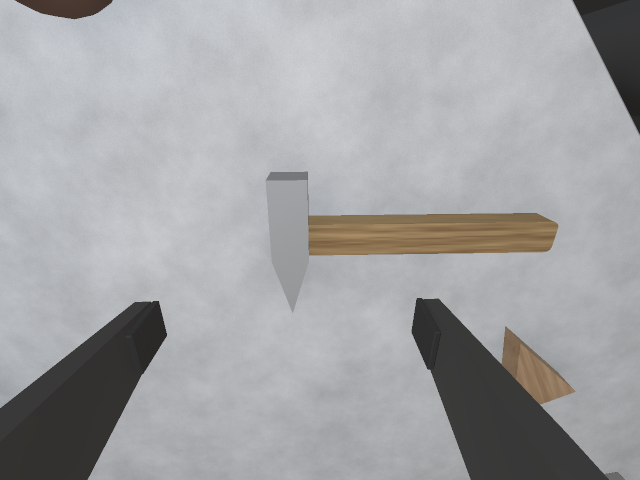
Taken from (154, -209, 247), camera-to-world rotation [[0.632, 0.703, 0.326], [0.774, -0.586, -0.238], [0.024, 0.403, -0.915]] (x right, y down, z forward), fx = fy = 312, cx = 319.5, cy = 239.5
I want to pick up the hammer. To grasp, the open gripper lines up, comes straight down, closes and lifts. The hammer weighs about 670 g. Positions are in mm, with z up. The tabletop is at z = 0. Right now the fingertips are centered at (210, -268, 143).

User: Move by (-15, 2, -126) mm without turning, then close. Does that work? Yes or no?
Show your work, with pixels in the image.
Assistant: Open fingertips: (222, 199) and (356, 199)
Their height above the table: 17 mm
Way in: clear.
The fingers overlap it by 12 mm from their tips.
Width at the pads: 28 mm
Once gripped, the pads press on it head-on.
Weight: about 670 g
Center of mass: (304, 232), 31 mm horizontally from the middle of where it's gripped
The pads can hold that.
Answer: Yes

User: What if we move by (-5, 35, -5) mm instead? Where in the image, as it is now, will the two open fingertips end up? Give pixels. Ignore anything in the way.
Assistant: (218, 253) and (478, 252)

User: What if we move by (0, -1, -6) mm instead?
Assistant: (167, 310) and (406, 308)

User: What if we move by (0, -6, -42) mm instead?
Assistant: (190, 274) and (380, 273)

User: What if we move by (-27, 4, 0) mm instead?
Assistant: (113, 268) and (384, 266)

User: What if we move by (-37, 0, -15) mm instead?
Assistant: (109, 239) and (356, 238)

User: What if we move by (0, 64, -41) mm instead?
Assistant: (289, 192) and (500, 191)

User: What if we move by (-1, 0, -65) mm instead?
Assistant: (209, 248) and (380, 247)

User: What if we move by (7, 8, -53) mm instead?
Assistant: (223, 257) and (403, 256)
